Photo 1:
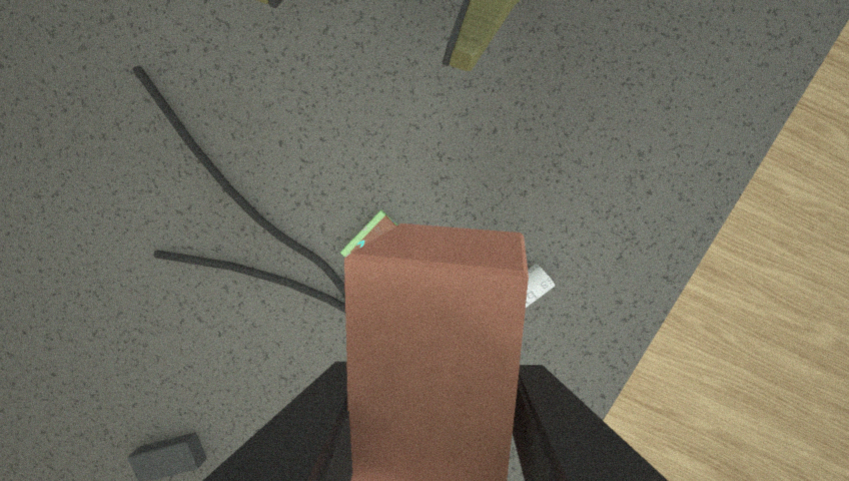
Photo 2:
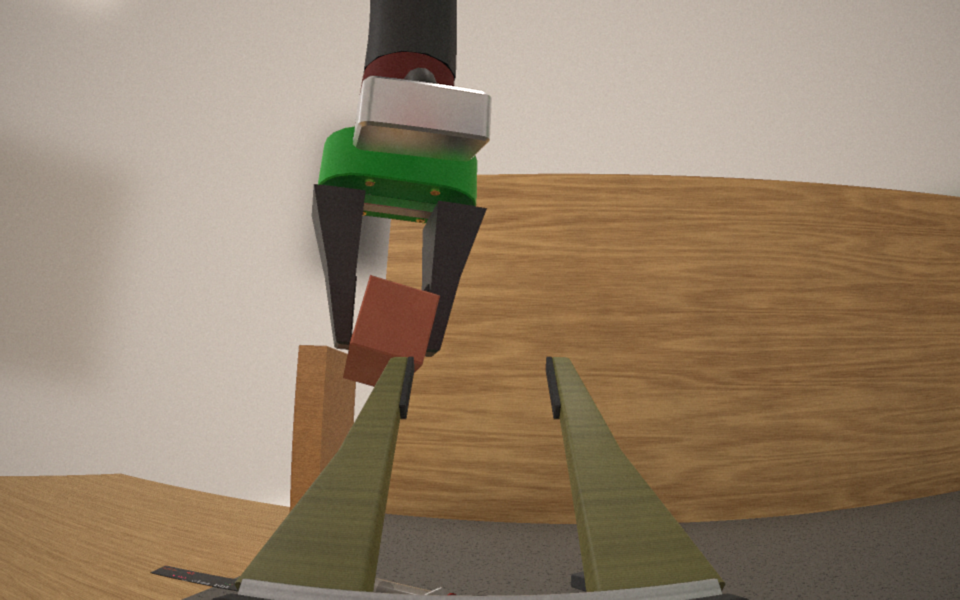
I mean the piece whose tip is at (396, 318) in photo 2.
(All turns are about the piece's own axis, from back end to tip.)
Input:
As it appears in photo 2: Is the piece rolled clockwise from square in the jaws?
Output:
yes
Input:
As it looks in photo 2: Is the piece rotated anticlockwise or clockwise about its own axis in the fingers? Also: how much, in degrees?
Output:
clockwise, 11.6°
